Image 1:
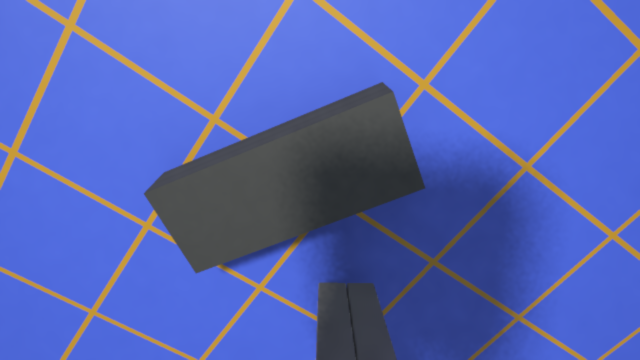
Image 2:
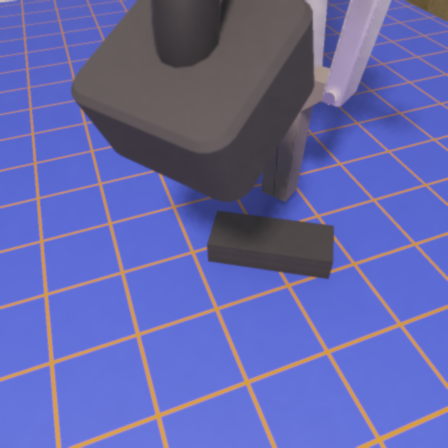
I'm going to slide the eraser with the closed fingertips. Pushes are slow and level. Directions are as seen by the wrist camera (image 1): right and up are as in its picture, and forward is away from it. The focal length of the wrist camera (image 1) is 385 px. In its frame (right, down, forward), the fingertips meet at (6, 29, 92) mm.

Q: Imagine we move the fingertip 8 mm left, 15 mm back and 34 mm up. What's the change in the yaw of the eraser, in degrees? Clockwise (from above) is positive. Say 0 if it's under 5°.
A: -21
